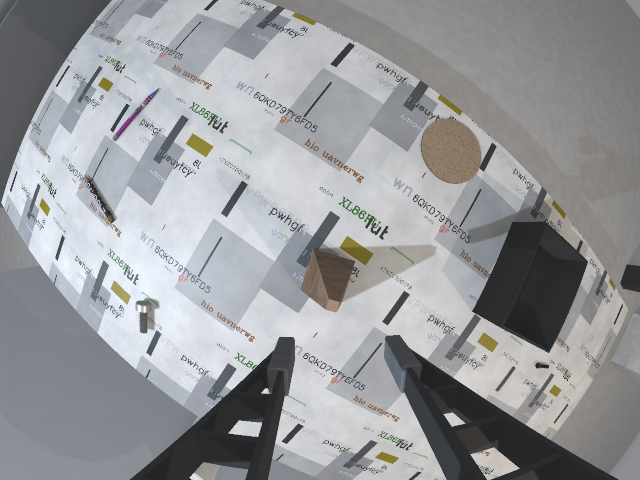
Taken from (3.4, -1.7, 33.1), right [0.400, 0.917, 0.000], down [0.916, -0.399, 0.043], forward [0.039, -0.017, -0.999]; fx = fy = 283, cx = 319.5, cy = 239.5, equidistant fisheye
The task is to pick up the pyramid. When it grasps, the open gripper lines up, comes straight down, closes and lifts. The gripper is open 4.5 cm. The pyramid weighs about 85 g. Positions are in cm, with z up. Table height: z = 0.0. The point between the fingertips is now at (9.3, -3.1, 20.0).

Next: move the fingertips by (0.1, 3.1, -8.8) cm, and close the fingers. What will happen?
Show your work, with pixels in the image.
Open fingertips: (340, 288) and (396, 287)
Their height above the table: 11.2 cm
Way in: a finger hits the pyramid at (332, 301).
Answer: A finger hits the pyramid on the way in.

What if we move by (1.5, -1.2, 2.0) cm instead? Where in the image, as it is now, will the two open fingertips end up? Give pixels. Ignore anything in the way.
(281, 400) and (379, 399)

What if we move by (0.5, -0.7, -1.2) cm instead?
(288, 352) and (370, 352)
